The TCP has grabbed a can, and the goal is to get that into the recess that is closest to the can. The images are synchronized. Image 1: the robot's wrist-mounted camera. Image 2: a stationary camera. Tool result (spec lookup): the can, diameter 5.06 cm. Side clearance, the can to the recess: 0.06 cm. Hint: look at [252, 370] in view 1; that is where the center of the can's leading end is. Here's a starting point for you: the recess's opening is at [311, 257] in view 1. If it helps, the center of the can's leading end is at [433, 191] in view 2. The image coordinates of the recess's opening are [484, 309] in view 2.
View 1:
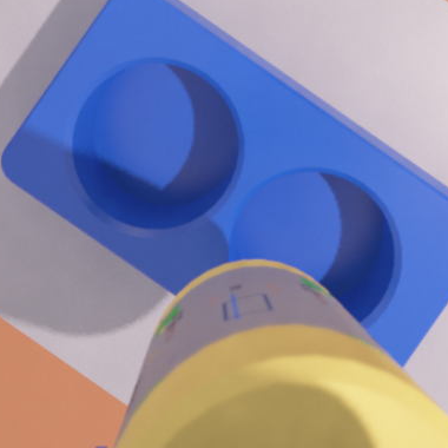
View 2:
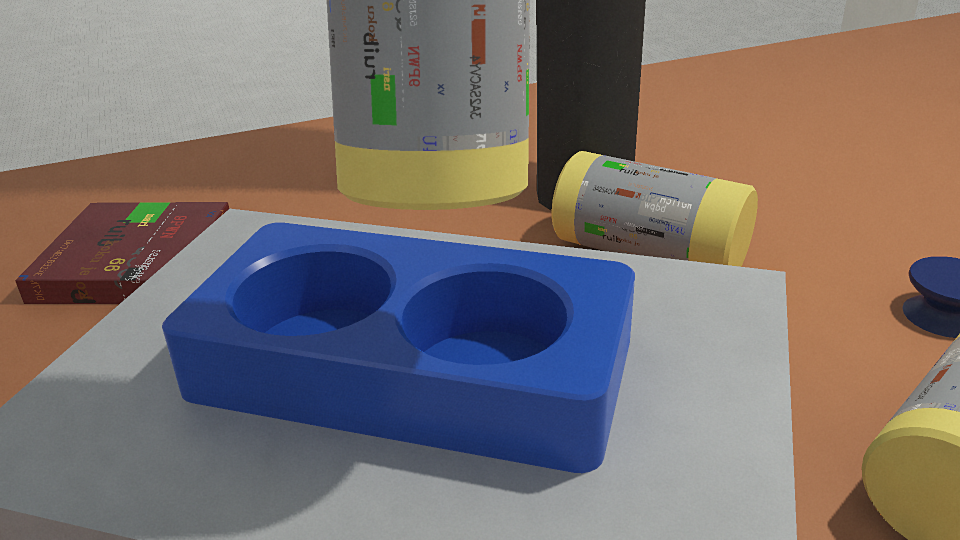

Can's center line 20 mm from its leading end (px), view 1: [257, 396]
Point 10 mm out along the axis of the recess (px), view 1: [313, 270]
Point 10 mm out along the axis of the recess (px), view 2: [483, 282]
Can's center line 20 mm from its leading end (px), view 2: [431, 115]
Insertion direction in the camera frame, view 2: [0.03, 0.85, 0.52]
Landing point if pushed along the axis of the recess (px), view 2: [443, 336]
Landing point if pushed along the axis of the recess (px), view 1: [259, 287]
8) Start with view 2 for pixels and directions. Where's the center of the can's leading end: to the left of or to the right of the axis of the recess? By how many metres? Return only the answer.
0.013 m left
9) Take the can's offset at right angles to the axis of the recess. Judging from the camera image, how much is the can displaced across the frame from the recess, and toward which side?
13 mm toward the left
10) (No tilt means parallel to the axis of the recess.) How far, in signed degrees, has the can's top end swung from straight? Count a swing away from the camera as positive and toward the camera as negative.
+15°
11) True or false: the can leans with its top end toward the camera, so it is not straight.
False
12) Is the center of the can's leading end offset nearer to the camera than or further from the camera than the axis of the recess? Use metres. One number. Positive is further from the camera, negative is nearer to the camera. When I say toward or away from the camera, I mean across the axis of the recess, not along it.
-0.013
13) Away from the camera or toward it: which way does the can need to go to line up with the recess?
away
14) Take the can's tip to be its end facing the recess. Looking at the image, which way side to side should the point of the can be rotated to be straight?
Right
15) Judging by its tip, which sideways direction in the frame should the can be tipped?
Right
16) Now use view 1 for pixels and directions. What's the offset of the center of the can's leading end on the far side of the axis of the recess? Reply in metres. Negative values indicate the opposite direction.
0.009
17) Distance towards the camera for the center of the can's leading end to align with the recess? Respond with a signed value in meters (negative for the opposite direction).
0.009
